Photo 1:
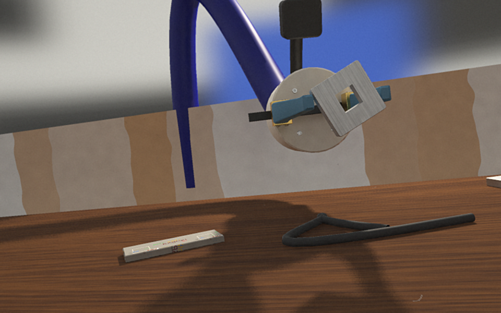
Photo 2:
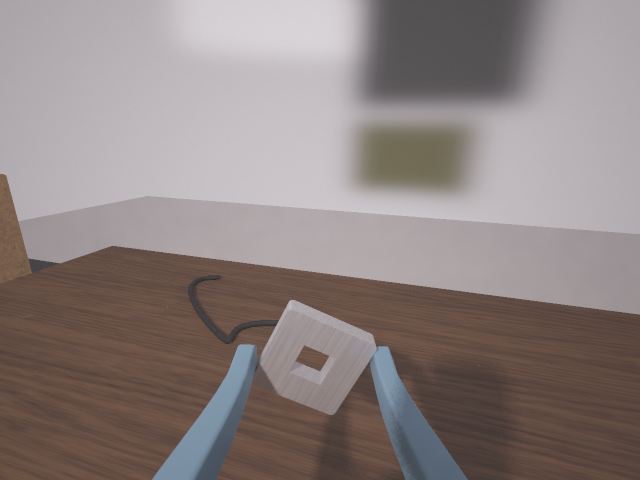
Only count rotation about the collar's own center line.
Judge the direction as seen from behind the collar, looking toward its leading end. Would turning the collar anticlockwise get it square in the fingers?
yes
